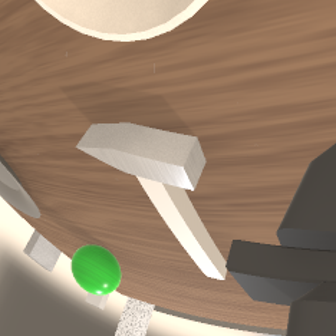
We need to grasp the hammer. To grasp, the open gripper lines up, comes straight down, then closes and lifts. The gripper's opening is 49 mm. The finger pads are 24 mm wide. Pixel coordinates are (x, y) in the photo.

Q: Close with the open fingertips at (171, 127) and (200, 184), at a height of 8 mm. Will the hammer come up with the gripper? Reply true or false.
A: true
